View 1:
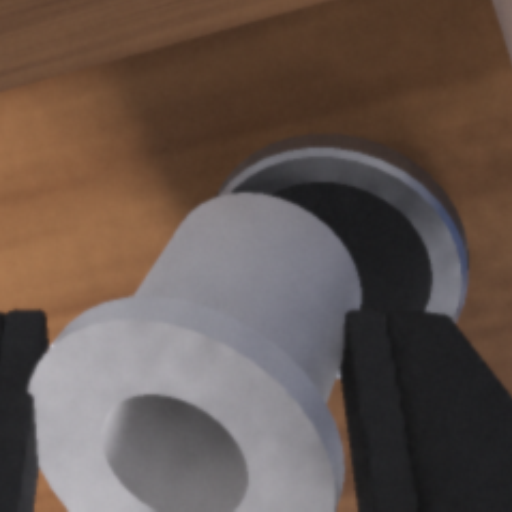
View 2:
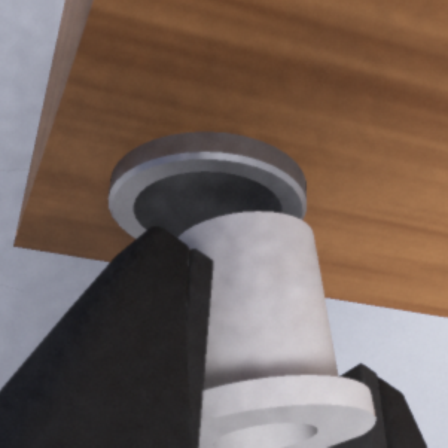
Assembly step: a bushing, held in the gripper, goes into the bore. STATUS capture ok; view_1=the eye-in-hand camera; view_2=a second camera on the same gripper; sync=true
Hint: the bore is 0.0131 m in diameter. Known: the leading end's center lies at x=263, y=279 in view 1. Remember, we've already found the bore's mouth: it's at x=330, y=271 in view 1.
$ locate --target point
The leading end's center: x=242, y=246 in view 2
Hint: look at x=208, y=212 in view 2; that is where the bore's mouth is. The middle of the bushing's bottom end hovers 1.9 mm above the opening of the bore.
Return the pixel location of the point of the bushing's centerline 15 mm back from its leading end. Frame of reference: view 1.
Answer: x=182, y=442
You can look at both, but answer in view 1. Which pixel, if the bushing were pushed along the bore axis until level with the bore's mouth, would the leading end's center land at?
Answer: x=268, y=263
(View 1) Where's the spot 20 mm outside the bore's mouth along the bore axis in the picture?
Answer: x=281, y=495
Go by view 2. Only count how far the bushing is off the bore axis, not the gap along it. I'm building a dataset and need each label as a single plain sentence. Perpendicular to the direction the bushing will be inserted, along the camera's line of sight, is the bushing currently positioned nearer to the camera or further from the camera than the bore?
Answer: It is positioned further from the camera.
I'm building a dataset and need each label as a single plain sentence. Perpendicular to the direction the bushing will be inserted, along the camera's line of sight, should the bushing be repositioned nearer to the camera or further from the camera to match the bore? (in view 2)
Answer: It should be repositioned nearer to the camera.
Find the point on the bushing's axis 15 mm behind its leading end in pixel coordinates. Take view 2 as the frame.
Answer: x=263, y=420
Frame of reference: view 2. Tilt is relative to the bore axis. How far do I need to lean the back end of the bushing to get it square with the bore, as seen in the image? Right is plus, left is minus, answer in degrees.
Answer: -7°
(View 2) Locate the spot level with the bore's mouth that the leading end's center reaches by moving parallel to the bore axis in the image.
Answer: x=243, y=227
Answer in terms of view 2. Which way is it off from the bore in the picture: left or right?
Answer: Right
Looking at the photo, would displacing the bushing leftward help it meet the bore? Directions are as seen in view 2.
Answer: Yes
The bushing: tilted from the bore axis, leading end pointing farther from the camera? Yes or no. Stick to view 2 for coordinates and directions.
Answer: No
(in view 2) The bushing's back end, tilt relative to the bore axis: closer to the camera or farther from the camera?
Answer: Farther
